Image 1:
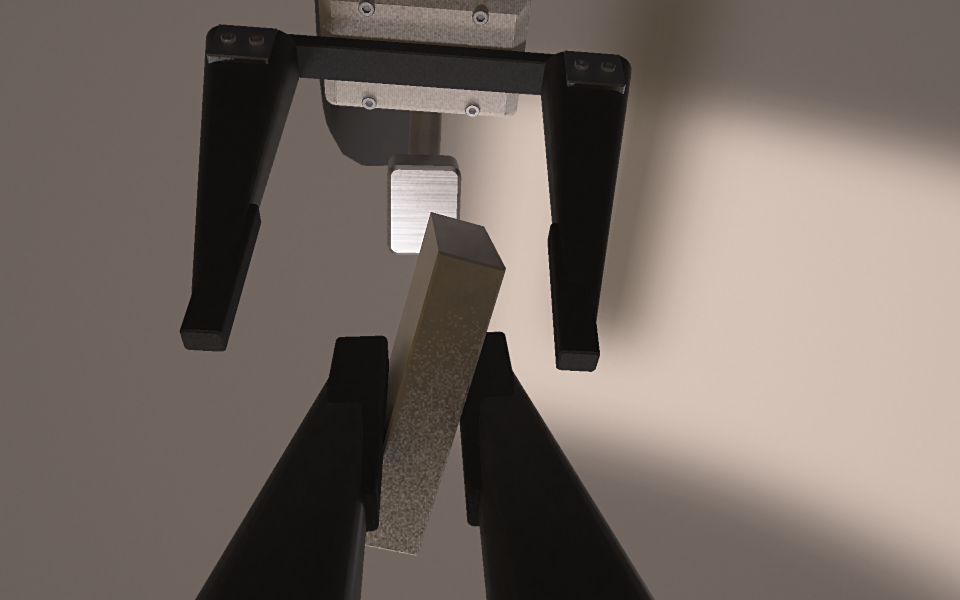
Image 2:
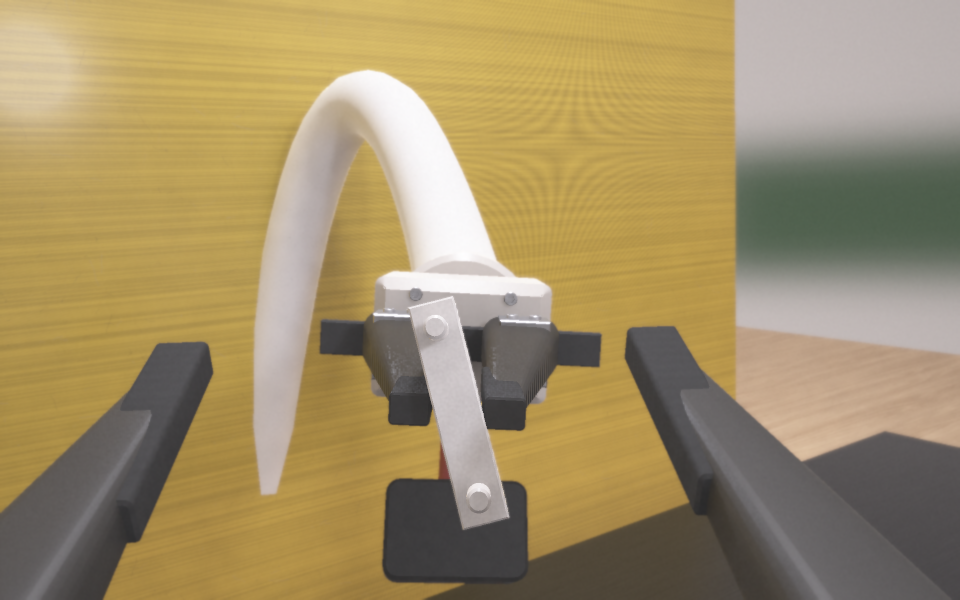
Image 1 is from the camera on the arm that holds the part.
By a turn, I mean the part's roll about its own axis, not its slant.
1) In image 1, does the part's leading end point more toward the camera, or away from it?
Away
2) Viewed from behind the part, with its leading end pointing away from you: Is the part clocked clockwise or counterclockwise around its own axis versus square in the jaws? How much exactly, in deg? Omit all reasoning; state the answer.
Clockwise, 17°
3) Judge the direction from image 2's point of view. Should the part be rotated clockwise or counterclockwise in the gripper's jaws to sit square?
Clockwise
